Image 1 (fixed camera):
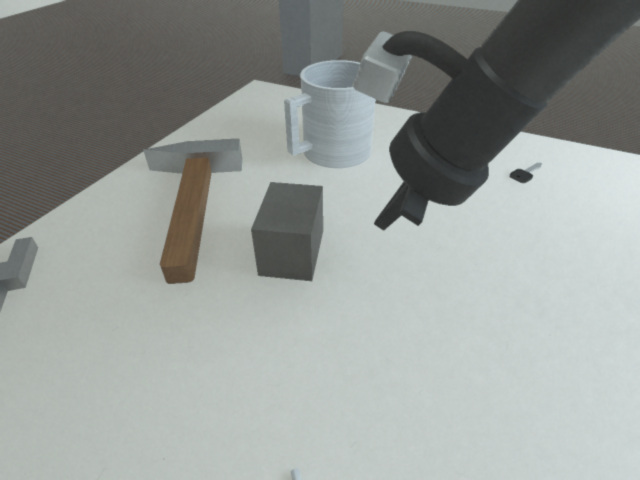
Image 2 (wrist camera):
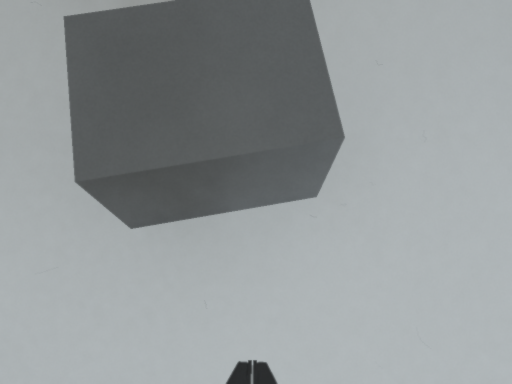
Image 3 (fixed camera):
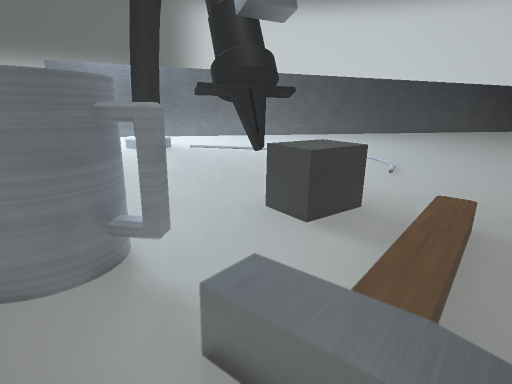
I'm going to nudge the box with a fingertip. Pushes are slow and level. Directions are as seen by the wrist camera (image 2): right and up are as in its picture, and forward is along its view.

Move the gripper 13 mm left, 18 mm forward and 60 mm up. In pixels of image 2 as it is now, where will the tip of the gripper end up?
[209, 143]

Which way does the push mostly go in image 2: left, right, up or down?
up

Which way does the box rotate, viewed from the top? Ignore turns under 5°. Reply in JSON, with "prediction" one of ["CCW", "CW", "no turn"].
{"prediction": "no turn"}
